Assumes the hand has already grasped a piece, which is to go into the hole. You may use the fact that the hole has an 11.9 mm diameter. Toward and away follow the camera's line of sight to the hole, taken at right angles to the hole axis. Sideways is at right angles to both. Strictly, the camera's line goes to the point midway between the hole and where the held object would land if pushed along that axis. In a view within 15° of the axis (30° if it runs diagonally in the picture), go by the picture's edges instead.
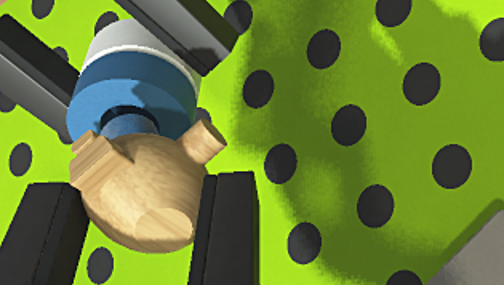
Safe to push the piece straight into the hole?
No. Swing the piece's tail end 19.4 deg left and 9.4 deg to the far side, pivoting on its tip. Then push it straight in.
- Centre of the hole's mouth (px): [129, 127]
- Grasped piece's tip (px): [127, 136]
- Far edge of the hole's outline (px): [124, 148]
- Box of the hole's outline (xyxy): [99, 104, 159, 149]
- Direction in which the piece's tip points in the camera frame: [-0.45, -0.57, 0.69]
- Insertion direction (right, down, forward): [-0.10, -0.65, 0.76]
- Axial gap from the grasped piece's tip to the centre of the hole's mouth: 2.8 mm
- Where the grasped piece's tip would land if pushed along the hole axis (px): [130, 127]
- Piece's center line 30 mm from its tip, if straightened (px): [100, 243]
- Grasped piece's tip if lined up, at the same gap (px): [127, 136]
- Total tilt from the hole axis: 21.5 deg
